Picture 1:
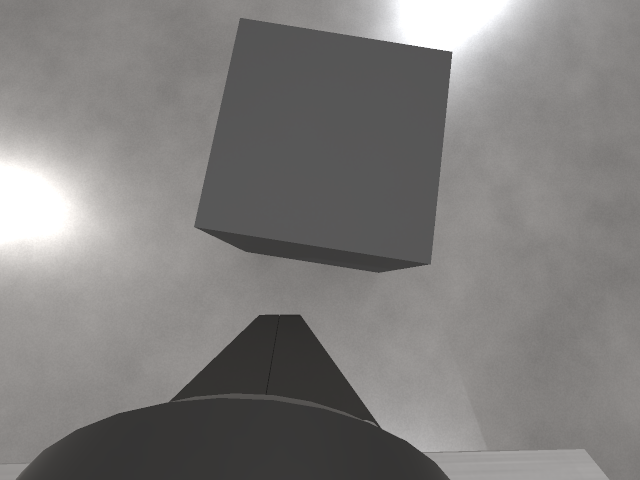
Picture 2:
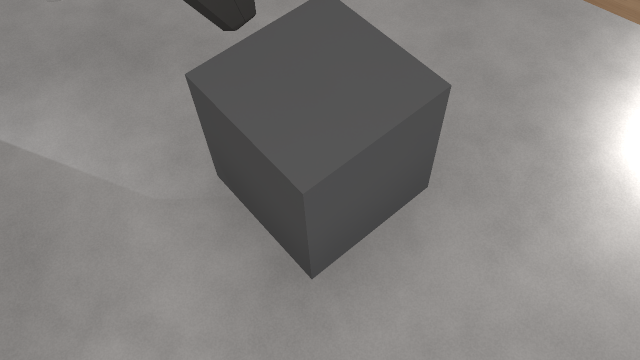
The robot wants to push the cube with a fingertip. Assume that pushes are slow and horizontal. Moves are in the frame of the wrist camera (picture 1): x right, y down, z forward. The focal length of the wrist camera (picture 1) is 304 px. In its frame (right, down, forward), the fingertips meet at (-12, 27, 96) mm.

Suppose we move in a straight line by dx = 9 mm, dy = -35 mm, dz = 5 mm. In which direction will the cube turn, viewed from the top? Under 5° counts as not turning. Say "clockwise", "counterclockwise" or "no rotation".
no rotation

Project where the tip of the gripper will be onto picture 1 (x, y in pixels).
(309, 214)

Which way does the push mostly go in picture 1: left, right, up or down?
up

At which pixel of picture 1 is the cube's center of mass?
(325, 174)

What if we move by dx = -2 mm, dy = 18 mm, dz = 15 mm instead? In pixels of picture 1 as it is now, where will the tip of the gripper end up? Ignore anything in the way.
(279, 361)
